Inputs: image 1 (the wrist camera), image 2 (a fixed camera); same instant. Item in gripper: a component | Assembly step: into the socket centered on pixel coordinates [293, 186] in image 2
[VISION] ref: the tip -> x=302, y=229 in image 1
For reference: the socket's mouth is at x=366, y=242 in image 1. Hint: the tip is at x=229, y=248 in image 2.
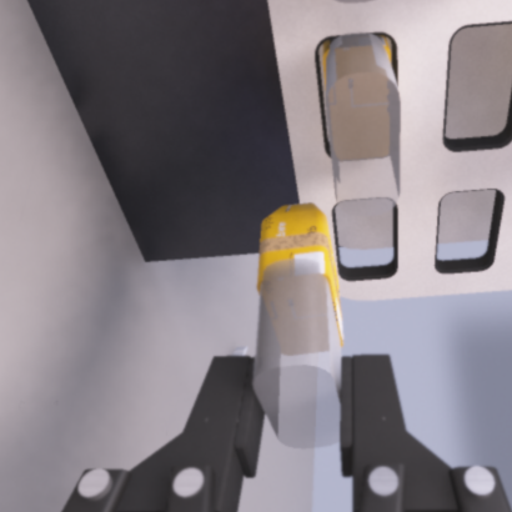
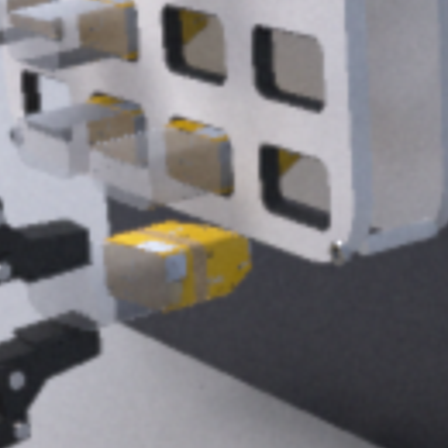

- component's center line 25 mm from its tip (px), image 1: x=303, y=295
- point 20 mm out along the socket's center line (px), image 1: x=371, y=284
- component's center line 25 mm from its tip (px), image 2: x=157, y=268
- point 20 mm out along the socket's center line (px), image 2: x=232, y=202
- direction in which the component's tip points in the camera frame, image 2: [0.85, -0.26, 0.46]
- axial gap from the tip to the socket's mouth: 12 mm
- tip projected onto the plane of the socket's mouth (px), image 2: x=264, y=238
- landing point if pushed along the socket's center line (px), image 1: x=303, y=206

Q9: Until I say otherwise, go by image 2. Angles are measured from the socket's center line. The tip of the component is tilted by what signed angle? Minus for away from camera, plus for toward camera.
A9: -5°

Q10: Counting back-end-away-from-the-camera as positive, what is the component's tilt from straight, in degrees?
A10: -5 degrees

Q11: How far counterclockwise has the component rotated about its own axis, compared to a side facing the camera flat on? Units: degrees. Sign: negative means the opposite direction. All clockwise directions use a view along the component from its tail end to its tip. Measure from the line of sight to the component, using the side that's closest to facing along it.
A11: -18

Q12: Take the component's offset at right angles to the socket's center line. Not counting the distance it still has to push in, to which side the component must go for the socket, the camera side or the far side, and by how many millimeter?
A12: To the camera side, 21 mm.

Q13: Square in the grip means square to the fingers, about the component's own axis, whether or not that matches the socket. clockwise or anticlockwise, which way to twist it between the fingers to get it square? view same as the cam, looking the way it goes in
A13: clockwise

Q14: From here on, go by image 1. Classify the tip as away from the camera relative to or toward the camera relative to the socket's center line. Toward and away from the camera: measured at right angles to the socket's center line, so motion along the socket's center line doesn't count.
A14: toward

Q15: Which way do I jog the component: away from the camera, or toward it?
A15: away
